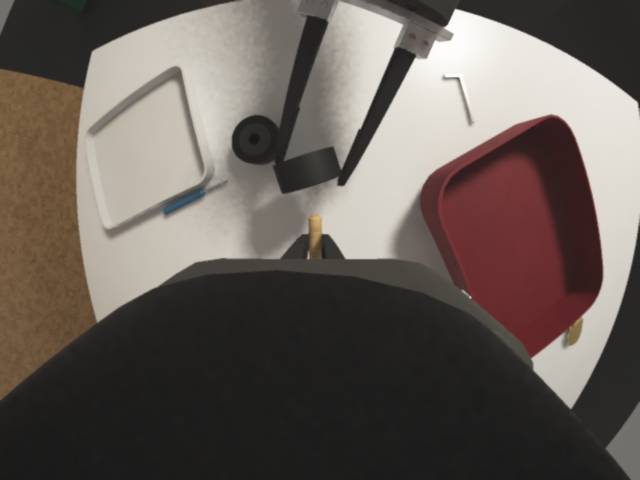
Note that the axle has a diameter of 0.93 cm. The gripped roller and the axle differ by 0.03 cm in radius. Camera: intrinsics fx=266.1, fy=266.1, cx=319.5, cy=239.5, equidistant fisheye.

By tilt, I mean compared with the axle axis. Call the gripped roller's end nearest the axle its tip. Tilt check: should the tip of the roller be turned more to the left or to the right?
left

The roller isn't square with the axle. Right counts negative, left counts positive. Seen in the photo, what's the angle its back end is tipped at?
17.4°

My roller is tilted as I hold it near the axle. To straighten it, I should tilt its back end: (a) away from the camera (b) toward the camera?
b

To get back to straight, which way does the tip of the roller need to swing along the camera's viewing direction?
Away from the camera

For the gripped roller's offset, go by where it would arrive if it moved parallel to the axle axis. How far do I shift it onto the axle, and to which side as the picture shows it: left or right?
2 mm to the right

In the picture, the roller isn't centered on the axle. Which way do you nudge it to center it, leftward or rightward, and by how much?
Rightward, 2 mm

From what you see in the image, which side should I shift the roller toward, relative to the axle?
The right
